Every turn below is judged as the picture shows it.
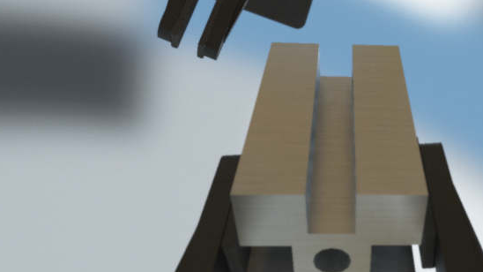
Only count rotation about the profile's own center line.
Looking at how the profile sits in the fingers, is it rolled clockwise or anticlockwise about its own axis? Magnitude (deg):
clockwise, 4.8°
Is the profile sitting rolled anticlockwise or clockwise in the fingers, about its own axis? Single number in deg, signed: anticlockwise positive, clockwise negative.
-4.8
